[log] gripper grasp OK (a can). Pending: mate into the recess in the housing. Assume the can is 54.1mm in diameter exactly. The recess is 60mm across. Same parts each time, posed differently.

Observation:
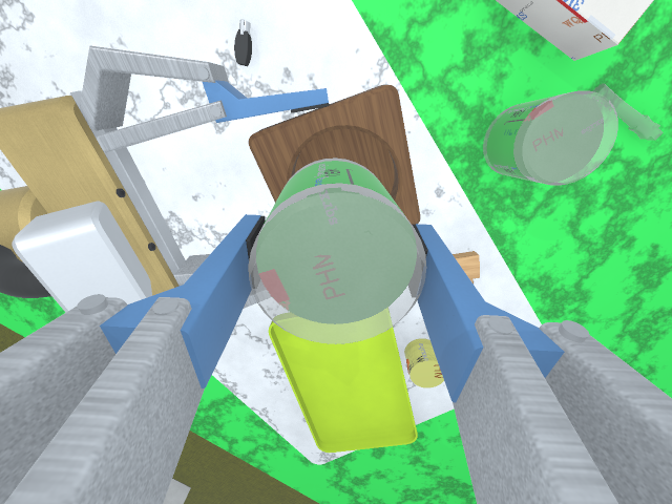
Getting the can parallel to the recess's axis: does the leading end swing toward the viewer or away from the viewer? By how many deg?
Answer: 4° toward

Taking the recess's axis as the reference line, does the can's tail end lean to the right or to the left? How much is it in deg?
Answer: 3° right

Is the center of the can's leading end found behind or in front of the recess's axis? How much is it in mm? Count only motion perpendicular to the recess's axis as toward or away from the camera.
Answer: 6.0 mm behind

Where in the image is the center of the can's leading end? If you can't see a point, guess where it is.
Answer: (333, 214)

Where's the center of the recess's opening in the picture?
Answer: (344, 188)

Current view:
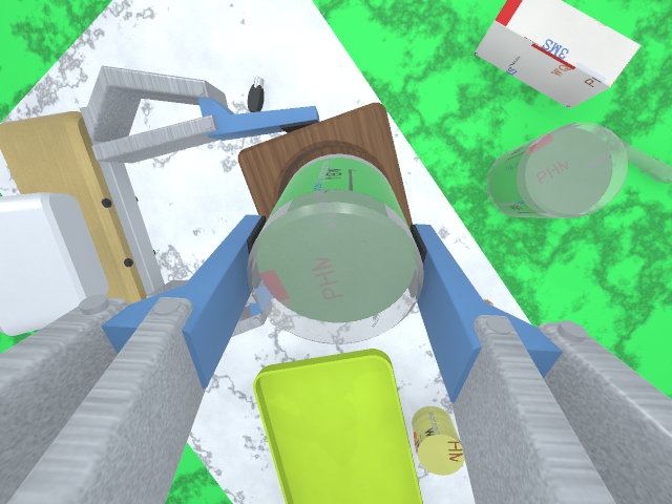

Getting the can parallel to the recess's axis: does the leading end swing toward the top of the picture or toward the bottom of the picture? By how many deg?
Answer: 14° down

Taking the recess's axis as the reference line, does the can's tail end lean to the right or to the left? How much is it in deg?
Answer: 4° right

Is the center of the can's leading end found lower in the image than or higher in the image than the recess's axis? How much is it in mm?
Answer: 0.7 mm lower

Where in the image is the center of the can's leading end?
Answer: (338, 210)

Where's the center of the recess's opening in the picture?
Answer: (332, 205)

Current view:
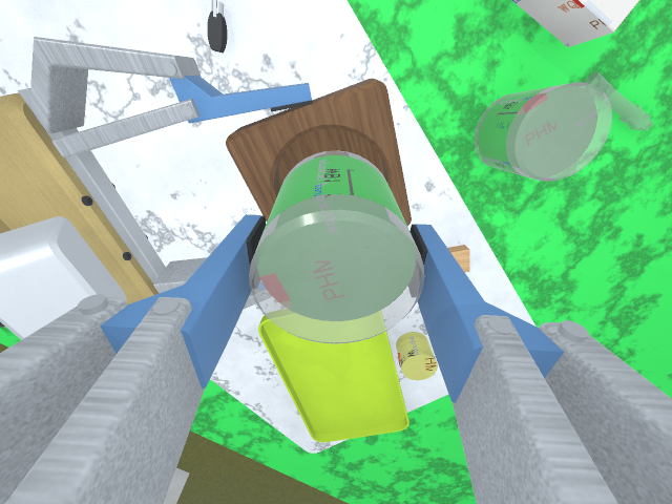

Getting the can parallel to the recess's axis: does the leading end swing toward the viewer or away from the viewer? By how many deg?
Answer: 0°

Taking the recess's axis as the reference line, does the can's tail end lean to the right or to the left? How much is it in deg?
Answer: 0°

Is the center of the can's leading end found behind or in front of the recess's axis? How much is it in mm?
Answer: 2.5 mm behind

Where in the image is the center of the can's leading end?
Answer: (335, 206)

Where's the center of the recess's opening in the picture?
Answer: (331, 190)

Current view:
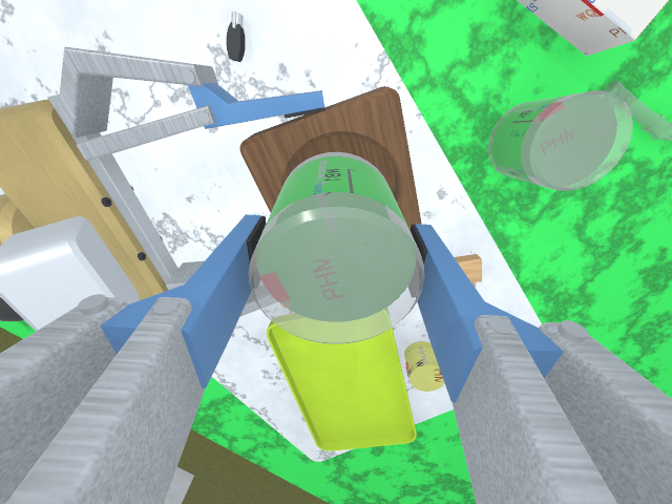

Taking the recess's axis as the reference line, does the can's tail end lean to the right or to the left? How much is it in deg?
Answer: 2° right

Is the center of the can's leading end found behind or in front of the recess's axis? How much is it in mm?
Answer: 0.9 mm behind

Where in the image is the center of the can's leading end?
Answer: (335, 208)

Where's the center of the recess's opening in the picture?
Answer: (341, 196)

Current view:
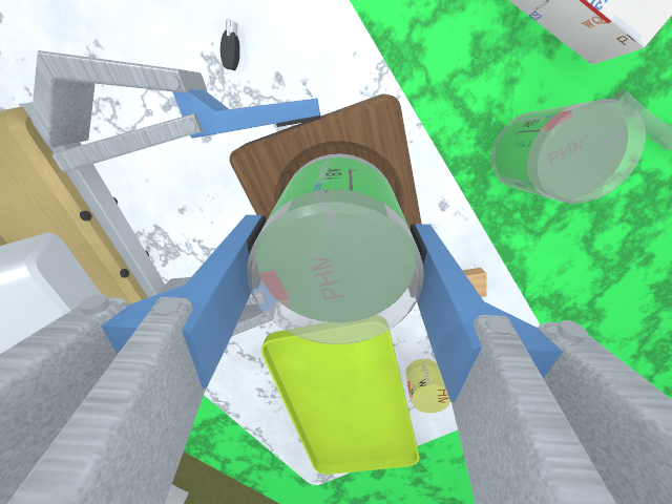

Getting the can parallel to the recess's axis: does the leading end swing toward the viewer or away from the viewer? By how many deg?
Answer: 0°

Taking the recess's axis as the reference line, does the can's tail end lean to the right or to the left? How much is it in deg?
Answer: 0°

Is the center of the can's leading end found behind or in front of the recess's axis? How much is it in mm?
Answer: 0.0 mm

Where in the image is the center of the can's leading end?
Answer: (338, 210)

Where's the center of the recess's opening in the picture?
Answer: (338, 210)

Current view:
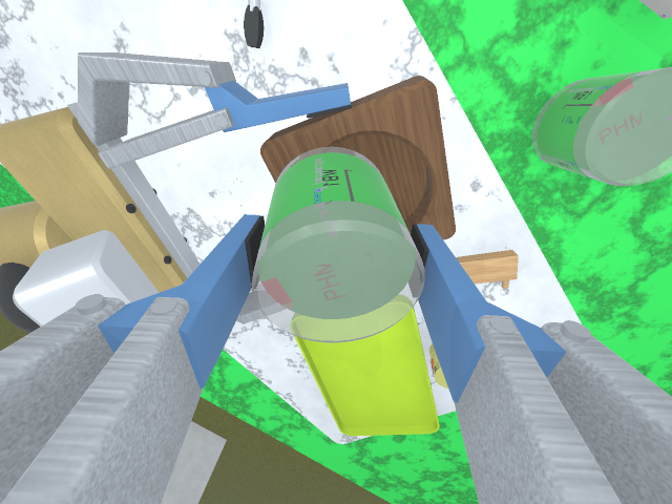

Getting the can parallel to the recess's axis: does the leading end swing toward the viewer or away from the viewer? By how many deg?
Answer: 0°

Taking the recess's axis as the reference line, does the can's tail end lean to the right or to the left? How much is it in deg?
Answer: 9° right

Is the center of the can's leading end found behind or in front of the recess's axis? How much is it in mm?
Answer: 1.5 mm behind

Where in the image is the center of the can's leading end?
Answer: (330, 202)

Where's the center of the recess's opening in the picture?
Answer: (368, 199)

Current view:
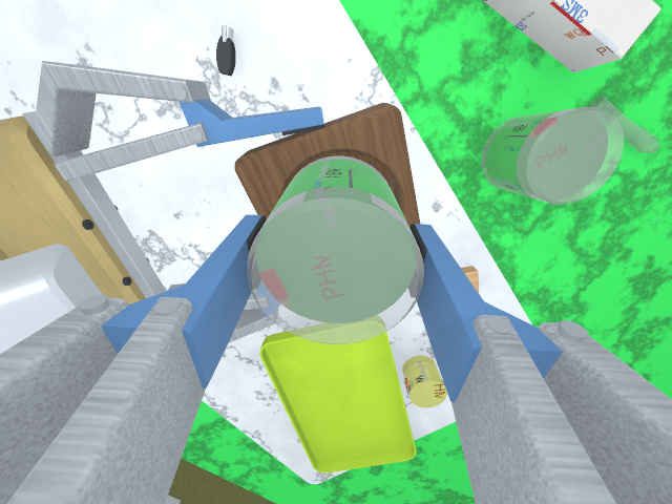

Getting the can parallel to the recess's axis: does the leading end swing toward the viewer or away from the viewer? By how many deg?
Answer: 2° toward

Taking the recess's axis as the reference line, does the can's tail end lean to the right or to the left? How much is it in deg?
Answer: 2° left

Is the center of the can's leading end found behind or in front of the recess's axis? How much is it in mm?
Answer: 2.7 mm in front

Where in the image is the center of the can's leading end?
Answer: (338, 212)

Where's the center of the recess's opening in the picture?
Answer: (341, 214)

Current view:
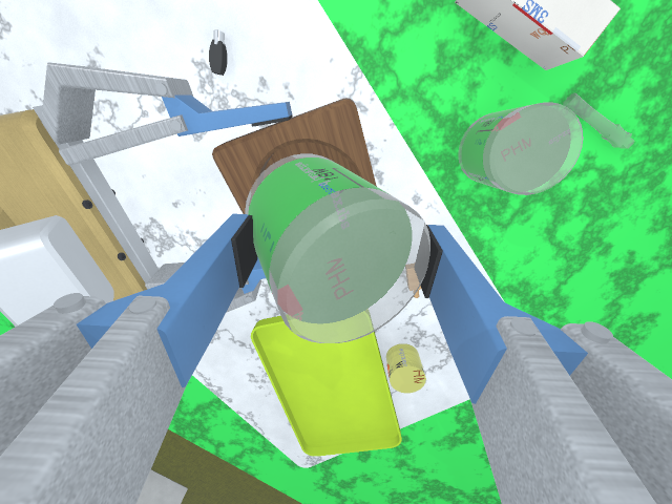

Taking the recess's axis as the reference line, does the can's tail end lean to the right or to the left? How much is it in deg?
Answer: 25° right

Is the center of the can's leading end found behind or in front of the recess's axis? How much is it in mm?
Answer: 2.8 mm in front

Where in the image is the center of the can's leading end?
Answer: (302, 211)

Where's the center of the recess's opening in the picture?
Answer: (309, 199)
